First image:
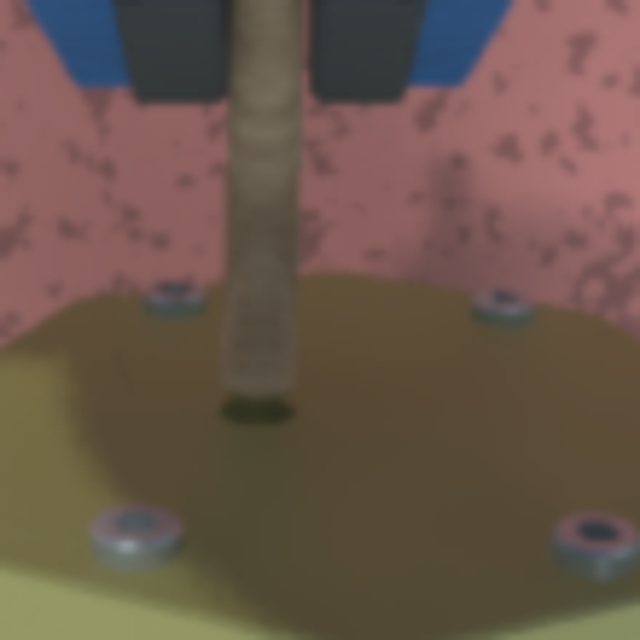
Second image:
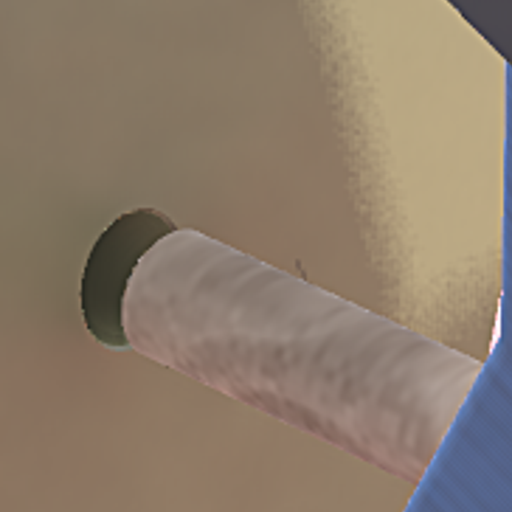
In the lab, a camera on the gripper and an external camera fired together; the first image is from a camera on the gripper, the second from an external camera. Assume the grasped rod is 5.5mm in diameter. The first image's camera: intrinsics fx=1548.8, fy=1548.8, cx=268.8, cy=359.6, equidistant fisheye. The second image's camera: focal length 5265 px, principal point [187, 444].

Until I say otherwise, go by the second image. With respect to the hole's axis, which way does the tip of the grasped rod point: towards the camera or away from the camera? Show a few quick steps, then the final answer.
If it were straight, the grasped rod would be seen about 48° from end-on
It's seen about 53° from end-on
Its back end leans 53 - 48 = 5° away from the camera, so its tip points towards the camera
Answer: towards
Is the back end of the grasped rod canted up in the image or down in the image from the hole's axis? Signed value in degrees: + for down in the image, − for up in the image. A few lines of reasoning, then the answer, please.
Tip at [161, 288]
10 mm back along its center line: [341, 373]
If it were straight, that would be at [339, 346]
The difference has a component of 25.0 px down in the image
At about 25.11 px/mm, that's 25.0 / 25.11 = 1.0 mm
Its back end leans asin(1.0 / 10) = 6° that way, so its tip points up in the image
Answer: 6
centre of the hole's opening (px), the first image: [257, 409]
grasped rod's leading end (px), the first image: [258, 389]
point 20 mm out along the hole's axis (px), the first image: [263, 150]
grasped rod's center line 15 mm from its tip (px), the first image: [262, 190]
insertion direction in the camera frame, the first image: [-0.03, 0.92, 0.38]
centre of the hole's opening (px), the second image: [133, 279]
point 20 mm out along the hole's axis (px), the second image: [498, 398]
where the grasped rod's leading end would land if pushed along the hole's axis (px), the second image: [132, 279]
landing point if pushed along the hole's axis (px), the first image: [257, 409]
